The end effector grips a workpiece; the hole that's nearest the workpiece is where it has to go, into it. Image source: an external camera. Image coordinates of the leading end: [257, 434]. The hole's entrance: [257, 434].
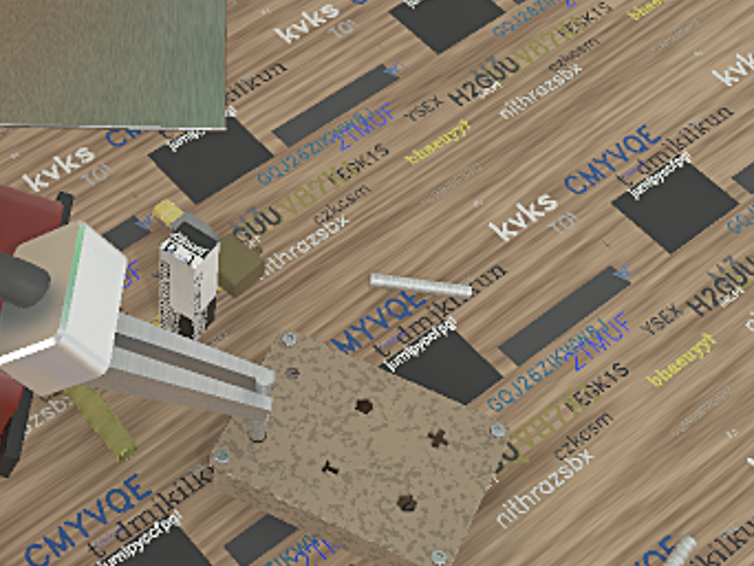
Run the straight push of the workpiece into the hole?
Yes. It's lined up and straight, so slide it straight in.
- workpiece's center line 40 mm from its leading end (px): [263, 383]
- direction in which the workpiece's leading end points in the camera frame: [-0.01, 0.52, 0.86]
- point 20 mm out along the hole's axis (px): [260, 410]
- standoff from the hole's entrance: 0.5 mm
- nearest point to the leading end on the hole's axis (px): [257, 434]
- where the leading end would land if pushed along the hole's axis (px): [257, 434]
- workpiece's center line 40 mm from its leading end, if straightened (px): [263, 383]
